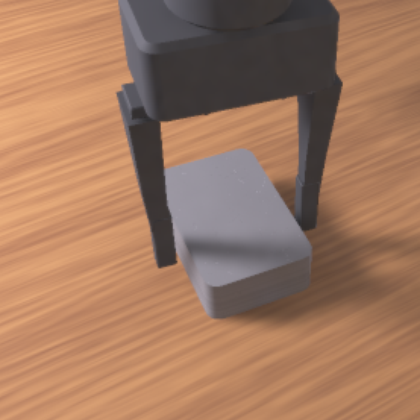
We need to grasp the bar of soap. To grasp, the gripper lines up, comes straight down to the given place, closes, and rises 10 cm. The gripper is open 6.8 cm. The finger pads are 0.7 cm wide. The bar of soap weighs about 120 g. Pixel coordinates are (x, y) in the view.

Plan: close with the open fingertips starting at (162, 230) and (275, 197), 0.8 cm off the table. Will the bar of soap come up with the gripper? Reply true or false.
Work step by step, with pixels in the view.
Way in: clear.
The fingers overlap it by 1.9 cm from their tips.
Width at the pads: 5.8 cm
Once gripped, the pads press on it head-on.
Weight: about 120 g
Center of mass: (230, 229), 1.8 cm horizontally from the middle of where it's gripped
The pads can hold that.
Answer: true
